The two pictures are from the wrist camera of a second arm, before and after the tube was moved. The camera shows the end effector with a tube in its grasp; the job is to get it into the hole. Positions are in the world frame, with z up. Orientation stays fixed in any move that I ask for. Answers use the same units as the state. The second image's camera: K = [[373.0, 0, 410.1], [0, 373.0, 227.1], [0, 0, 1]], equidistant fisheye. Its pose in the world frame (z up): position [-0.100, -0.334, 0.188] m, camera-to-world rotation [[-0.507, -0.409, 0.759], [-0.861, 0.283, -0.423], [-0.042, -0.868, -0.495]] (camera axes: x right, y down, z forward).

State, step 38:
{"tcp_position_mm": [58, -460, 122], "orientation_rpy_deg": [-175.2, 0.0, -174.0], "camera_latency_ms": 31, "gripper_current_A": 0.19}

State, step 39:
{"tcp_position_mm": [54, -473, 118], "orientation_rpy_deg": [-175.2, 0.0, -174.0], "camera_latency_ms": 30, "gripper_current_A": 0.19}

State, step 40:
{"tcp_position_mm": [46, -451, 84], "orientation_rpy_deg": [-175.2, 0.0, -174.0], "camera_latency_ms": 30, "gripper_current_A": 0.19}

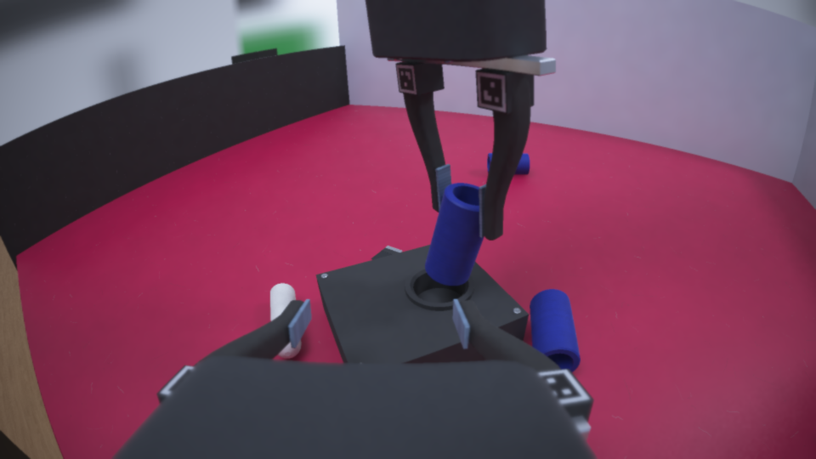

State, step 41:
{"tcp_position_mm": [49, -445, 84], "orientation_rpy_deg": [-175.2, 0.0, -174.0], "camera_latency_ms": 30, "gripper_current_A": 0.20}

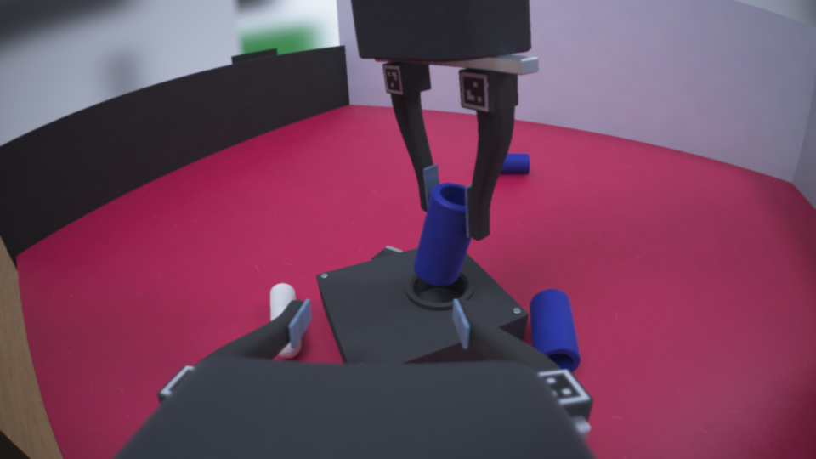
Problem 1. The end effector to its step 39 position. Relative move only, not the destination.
[5, -28, 34]
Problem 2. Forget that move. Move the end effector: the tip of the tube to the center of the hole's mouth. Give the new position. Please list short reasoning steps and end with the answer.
Now at [49, -445, 84]
Move by [0, -3, -13]
x: 49 + 0 = 49
y: -445 - 3 = -448
z: 84 - 13 = 71
Final answer: [49, -448, 71]
